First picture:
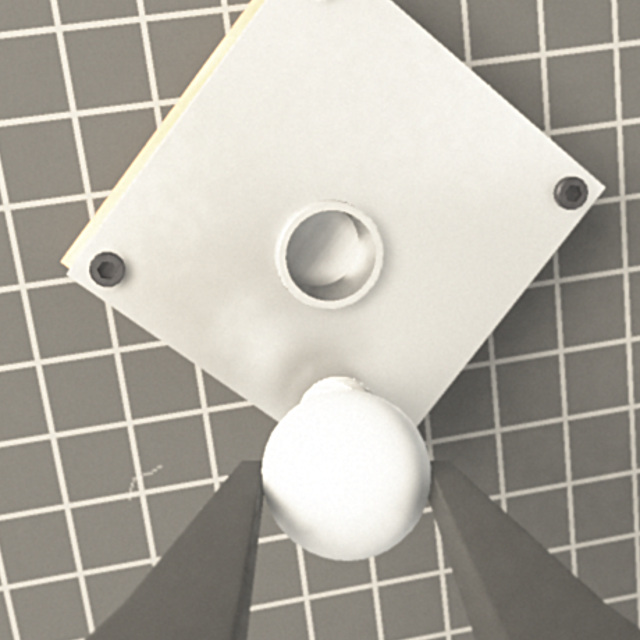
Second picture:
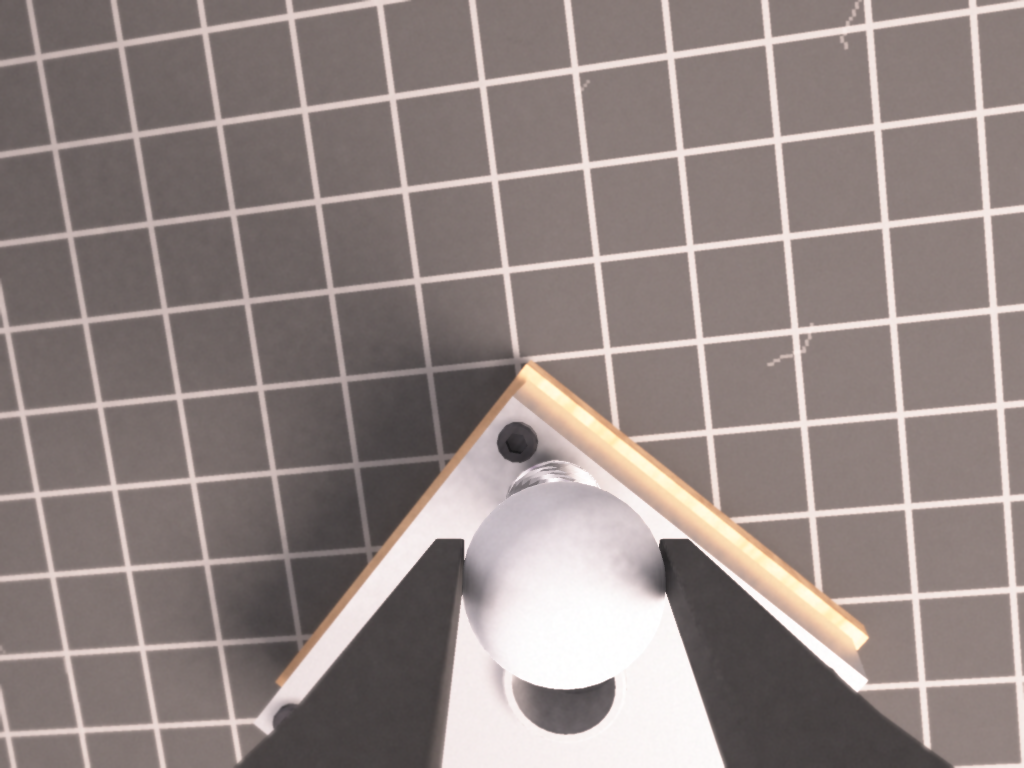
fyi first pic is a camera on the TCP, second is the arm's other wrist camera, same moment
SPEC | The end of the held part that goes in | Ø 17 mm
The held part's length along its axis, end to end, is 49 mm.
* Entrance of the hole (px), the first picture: (331, 256)
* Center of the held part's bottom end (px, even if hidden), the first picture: (338, 415)
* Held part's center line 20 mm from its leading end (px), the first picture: (342, 446)
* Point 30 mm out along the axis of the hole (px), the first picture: (363, 282)
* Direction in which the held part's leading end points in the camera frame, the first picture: [0.00, -0.19, 0.98]
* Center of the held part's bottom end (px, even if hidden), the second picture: (554, 507)
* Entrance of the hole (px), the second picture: (563, 685)
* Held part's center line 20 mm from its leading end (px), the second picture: (559, 547)
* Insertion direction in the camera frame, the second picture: [0.15, -0.15, 0.98]
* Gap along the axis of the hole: 2 mm
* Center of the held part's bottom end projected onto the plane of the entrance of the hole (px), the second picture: (556, 503)
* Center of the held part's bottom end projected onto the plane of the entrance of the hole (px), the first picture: (336, 412)
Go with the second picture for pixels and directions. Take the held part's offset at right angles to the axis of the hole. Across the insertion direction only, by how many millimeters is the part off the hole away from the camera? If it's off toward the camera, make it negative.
-30 mm
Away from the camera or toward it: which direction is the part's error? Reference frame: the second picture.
Toward the camera.
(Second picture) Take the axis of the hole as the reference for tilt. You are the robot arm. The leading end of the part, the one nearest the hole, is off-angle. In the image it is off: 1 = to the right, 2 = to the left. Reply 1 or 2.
2
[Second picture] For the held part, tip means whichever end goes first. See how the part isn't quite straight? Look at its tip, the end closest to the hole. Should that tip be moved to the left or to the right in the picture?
Right
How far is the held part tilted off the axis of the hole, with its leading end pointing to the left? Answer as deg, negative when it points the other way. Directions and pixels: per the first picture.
-9
